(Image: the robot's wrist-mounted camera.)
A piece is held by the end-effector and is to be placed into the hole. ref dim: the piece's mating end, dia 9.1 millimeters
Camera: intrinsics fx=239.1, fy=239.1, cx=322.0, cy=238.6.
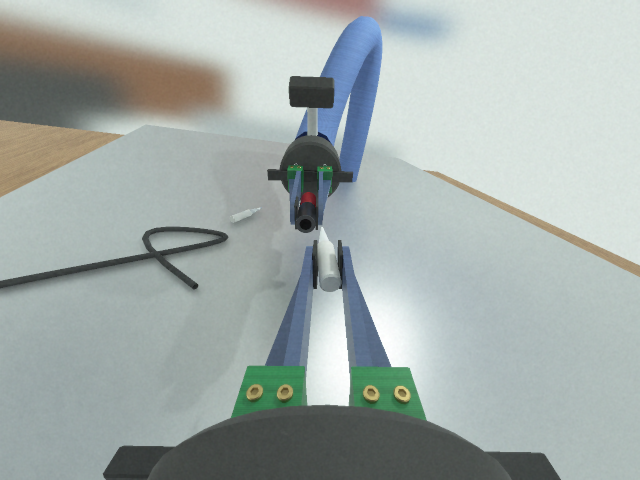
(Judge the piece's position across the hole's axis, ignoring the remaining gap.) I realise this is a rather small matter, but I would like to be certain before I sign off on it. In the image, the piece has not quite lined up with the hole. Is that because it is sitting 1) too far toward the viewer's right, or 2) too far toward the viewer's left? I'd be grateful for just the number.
1
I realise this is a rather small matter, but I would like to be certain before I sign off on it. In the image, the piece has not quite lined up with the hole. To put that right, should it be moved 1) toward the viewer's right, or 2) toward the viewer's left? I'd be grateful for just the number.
2
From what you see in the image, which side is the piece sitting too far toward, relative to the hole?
The right
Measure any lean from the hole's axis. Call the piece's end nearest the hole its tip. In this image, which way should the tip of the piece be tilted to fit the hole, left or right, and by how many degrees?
Right, 3 degrees
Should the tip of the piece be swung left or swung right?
It should be swung right.
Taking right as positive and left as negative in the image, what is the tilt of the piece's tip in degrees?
-3°
